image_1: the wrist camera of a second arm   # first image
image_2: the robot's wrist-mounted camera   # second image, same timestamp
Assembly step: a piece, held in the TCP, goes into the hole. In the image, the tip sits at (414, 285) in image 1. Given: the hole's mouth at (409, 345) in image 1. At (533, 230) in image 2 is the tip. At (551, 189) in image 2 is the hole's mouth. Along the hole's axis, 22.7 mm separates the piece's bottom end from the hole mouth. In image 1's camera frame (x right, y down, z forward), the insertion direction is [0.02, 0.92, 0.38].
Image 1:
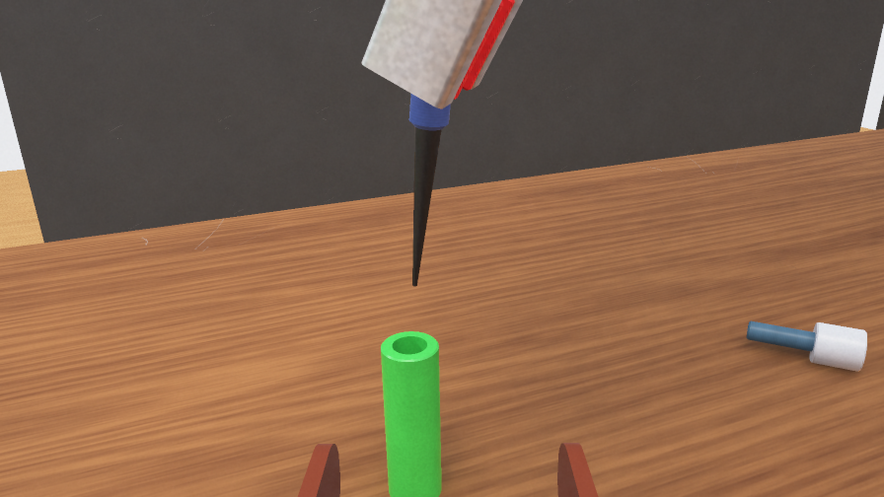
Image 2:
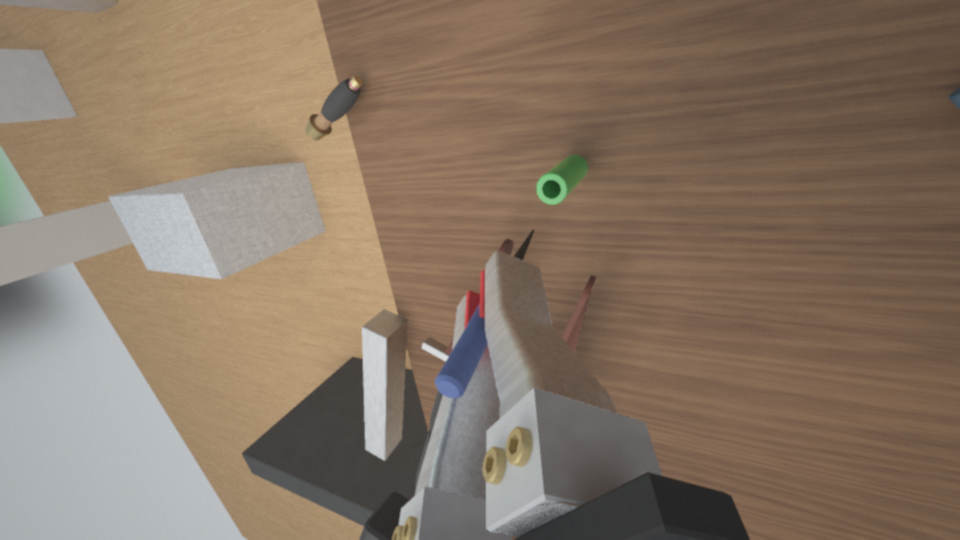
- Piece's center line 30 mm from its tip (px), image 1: (425, 159)
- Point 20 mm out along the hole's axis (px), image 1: (407, 274)
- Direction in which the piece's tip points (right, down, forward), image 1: [-0.09, 0.89, 0.44]
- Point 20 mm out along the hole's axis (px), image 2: (538, 201)
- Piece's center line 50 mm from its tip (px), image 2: (498, 295)
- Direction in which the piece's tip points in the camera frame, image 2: [0.34, -0.52, 0.78]
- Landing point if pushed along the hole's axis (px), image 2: (548, 214)
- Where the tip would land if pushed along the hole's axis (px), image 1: (417, 370)
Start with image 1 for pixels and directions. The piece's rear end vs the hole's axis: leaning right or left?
Right
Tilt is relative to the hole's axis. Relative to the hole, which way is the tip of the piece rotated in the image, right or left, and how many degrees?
Left, 6 degrees
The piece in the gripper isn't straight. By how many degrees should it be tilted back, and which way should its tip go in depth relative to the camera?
4°, tip toward the camera
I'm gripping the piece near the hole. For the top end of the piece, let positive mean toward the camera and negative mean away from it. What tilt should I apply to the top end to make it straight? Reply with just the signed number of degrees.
-4
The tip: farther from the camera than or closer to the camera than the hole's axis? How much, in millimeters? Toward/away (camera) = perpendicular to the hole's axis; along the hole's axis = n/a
Closer, 12 mm
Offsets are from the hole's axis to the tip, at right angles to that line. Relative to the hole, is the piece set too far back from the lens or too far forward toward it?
Too far forward toward the lens, 12 mm.
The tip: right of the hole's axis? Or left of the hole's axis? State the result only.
Right
